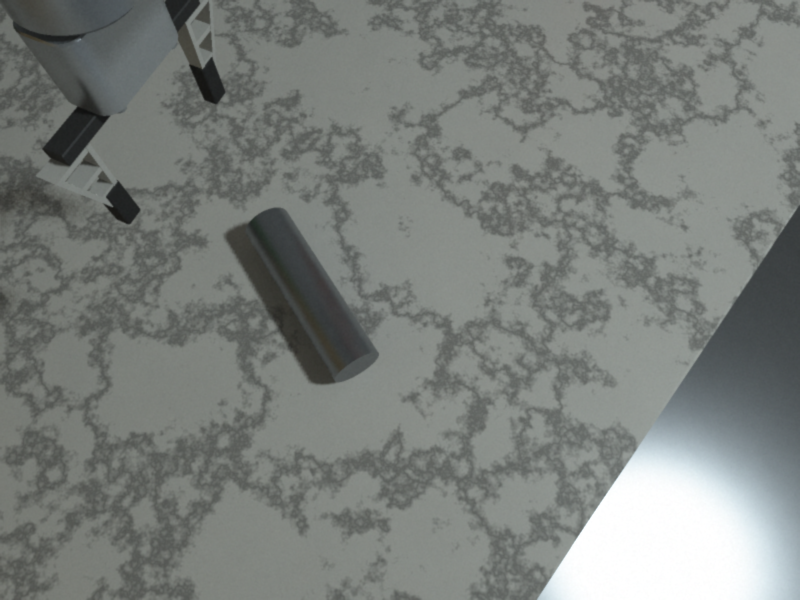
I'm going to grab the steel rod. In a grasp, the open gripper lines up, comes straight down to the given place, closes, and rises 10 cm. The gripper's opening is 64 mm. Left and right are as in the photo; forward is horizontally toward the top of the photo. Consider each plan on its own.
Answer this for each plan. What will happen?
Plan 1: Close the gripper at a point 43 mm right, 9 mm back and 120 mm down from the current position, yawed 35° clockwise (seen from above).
The fingers miss it, and close on air.
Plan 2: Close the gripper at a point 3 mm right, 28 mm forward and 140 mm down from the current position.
It slips out as the fingers close.
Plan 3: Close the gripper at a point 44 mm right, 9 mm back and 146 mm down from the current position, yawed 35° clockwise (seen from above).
It's held firmly, and lifts cleanly.
